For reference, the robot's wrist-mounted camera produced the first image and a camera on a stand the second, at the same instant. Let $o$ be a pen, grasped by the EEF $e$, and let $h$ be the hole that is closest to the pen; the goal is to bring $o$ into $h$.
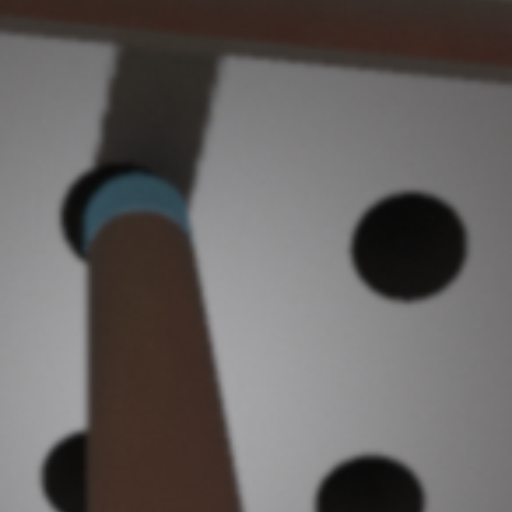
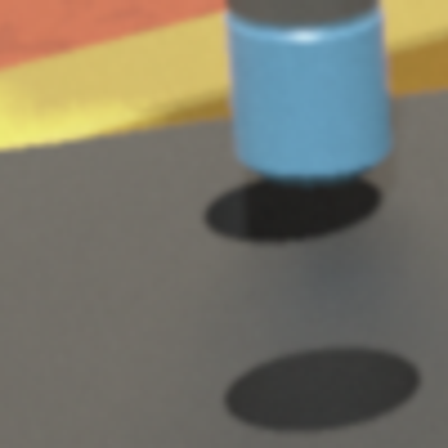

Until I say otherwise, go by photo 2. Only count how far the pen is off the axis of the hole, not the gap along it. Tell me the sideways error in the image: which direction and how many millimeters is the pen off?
Right, 1.8 mm
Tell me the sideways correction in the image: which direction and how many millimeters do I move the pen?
Left, 1.8 mm
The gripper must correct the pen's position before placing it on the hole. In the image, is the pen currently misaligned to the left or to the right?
To the right
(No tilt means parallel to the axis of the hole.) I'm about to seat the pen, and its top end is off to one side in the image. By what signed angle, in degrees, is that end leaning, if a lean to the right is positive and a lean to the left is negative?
4°
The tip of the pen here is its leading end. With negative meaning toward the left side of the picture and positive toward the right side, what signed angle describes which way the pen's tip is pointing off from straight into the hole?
-4°
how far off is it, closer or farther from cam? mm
farther, 0.8 mm
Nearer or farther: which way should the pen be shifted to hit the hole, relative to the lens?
Nearer
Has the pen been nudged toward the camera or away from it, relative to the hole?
Away from it
